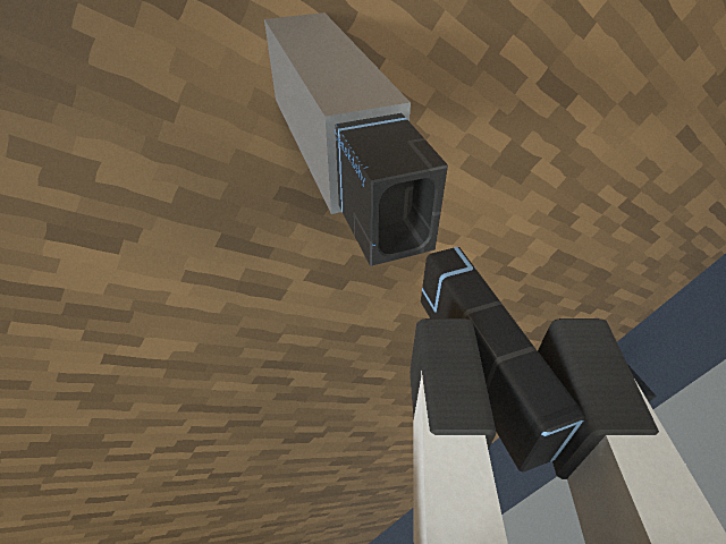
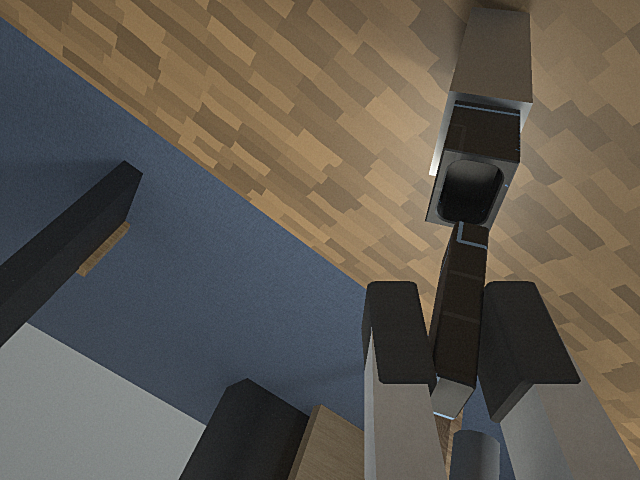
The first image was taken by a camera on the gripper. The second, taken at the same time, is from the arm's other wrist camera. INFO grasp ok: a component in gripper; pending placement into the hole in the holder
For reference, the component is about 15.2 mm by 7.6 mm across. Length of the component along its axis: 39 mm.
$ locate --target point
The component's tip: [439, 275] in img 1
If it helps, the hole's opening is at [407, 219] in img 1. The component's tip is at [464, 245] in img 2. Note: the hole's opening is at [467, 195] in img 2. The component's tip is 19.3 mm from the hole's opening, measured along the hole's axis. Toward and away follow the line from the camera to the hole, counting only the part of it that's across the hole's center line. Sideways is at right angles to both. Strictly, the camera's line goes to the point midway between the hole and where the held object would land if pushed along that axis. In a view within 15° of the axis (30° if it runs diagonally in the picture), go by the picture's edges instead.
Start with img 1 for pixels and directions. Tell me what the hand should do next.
It's lined up and straight, so guide it straight in.

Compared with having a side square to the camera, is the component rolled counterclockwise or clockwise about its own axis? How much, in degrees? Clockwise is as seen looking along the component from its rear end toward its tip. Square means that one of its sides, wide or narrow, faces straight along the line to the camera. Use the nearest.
Clockwise, 28.5 degrees
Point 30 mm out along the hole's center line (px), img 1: [467, 310]
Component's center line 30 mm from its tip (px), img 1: [518, 396]
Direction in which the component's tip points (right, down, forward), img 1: [-0.33, -0.67, 0.66]
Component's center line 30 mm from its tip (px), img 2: [449, 354]
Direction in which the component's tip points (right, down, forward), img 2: [0.33, -0.68, 0.65]
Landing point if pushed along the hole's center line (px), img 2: [471, 196]
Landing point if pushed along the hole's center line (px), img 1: [403, 220]
